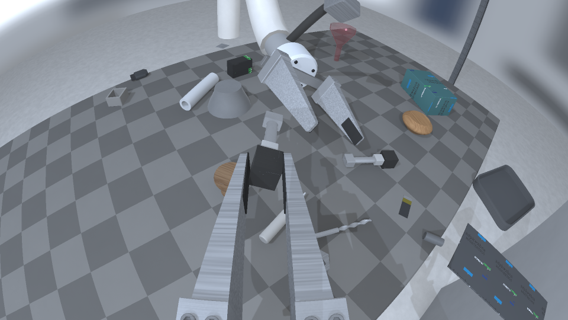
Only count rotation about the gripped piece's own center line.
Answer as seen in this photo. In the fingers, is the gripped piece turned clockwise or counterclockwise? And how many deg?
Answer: clockwise, 16°
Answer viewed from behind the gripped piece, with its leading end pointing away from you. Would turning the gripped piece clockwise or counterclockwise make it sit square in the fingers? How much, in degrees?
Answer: counterclockwise, 16°
